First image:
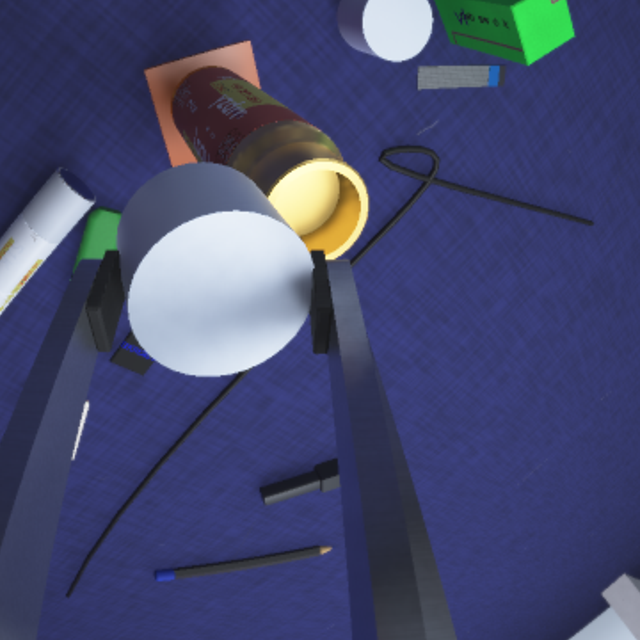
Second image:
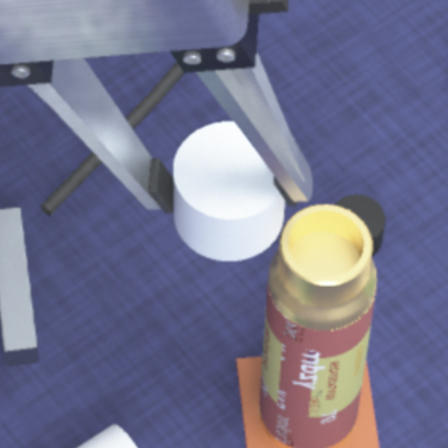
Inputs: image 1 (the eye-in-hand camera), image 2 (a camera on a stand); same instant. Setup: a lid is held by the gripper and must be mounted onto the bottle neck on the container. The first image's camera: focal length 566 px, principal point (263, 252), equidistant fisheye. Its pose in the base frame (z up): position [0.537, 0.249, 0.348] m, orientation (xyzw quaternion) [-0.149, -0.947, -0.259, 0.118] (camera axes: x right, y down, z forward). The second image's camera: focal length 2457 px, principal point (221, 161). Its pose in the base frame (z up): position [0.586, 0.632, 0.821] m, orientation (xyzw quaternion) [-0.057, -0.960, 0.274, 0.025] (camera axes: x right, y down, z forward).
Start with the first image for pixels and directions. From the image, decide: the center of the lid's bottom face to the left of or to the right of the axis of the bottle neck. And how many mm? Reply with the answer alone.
left, 26.8 mm
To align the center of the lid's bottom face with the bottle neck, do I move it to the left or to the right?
right
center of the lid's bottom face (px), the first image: (196, 237)
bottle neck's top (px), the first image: (316, 215)
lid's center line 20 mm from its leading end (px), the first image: (221, 294)
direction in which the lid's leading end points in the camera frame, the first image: [-0.30, -0.46, 0.84]
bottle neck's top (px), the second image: (326, 243)
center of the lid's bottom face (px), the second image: (228, 213)
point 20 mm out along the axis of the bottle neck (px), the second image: (330, 205)
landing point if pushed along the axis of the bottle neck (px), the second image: (228, 226)
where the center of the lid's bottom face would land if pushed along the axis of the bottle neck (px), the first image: (189, 223)
